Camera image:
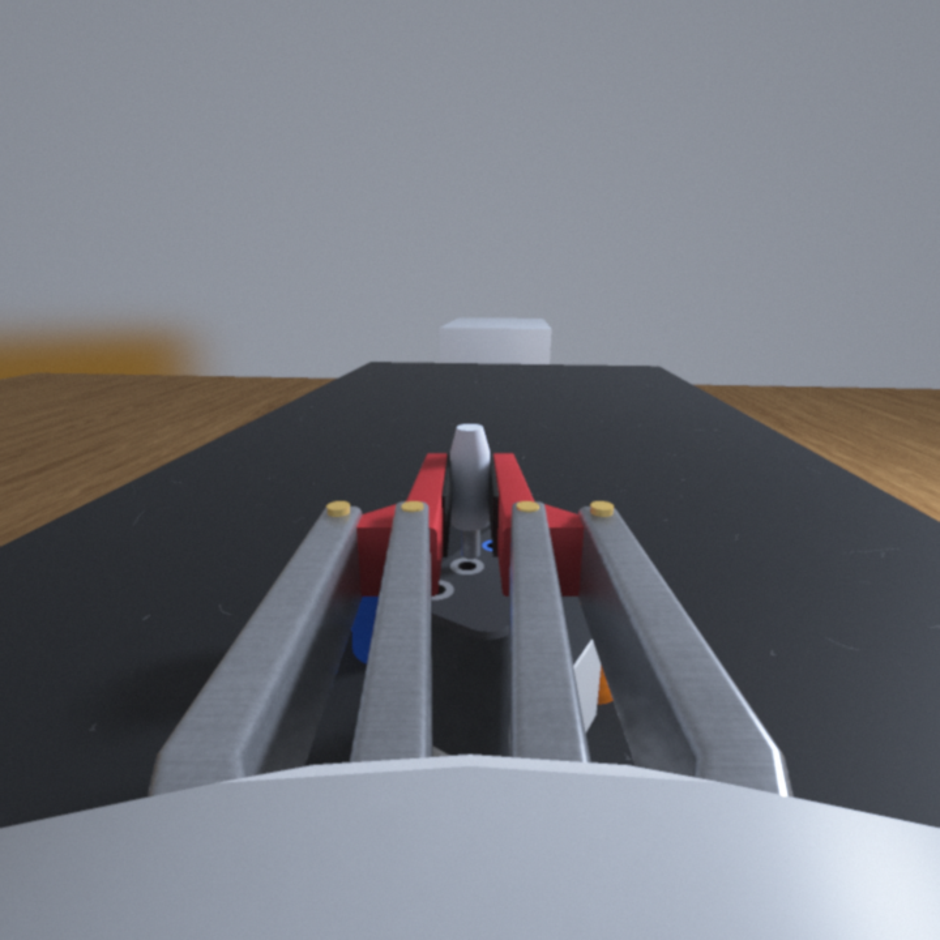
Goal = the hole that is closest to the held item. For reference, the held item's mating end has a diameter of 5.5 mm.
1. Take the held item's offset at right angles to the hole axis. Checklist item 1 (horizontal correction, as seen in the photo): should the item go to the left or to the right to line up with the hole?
Left
